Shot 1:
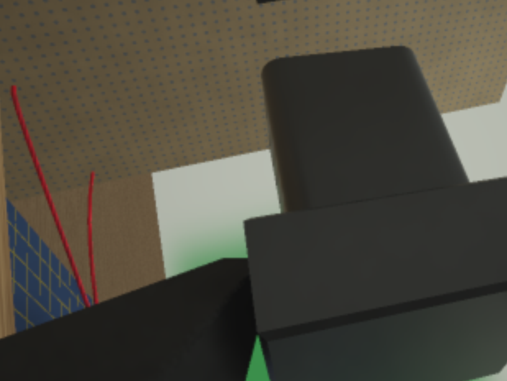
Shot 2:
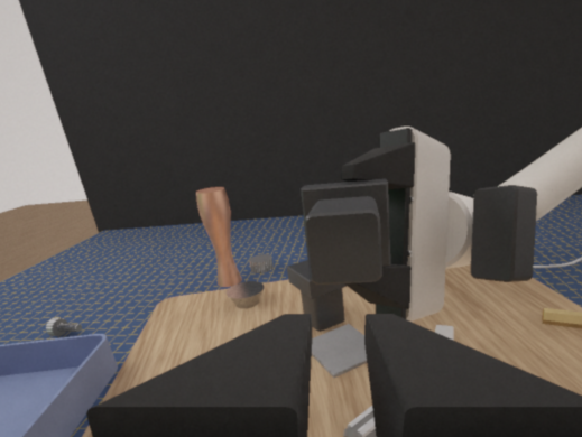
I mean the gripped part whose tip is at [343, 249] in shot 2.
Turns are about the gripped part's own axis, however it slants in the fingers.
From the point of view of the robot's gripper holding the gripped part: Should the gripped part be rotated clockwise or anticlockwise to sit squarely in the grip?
Anticlockwise
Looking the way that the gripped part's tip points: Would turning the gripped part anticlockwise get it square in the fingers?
Yes
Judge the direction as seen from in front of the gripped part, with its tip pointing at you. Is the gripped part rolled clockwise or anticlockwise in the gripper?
Anticlockwise
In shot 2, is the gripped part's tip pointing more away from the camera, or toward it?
Toward
